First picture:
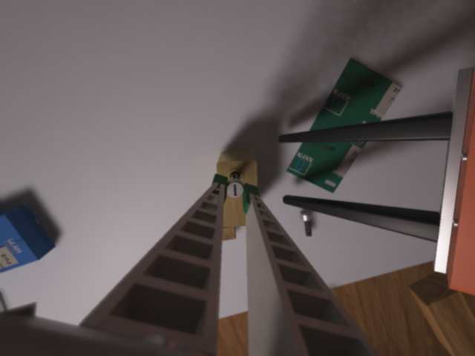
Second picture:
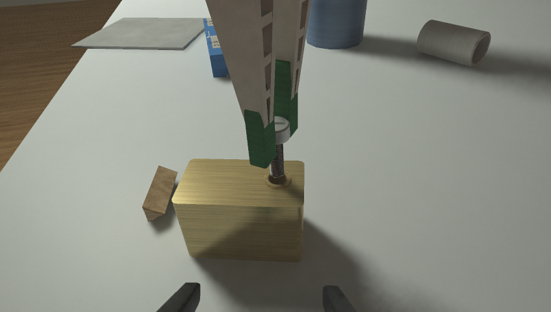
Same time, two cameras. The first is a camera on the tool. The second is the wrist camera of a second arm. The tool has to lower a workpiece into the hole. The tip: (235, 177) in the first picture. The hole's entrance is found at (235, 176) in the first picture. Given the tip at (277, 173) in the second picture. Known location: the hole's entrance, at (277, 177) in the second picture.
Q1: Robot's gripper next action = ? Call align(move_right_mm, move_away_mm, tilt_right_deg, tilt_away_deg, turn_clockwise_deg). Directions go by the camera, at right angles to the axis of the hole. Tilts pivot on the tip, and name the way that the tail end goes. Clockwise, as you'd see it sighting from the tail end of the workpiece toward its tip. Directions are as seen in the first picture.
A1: align(0.2, -0.2, -1, 0, 0)
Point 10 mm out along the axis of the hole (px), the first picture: (235, 180)
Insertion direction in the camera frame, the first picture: [0.00, -0.31, 0.95]
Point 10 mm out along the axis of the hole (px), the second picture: (276, 159)
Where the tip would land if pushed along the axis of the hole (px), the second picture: (277, 177)
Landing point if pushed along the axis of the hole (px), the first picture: (235, 176)
